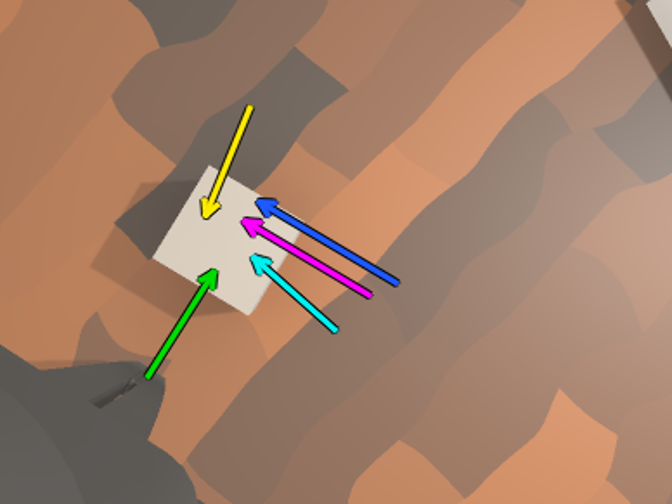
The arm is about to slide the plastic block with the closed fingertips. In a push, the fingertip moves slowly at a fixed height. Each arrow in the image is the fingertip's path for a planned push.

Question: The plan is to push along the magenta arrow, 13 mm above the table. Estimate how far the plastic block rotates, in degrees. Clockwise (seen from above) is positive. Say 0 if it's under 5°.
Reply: -30
